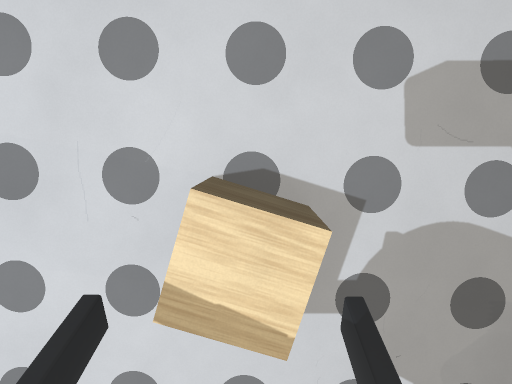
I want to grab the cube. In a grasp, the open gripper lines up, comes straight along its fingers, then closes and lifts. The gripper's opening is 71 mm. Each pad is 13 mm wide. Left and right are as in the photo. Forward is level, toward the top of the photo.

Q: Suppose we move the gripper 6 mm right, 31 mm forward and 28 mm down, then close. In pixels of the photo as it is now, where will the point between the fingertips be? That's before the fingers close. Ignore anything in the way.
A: [247, 195]

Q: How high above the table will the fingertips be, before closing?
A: 35 mm

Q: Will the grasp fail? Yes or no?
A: Yes

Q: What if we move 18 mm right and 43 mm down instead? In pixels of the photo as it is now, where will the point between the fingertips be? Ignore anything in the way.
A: [276, 262]

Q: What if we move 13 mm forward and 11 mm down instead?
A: [226, 258]
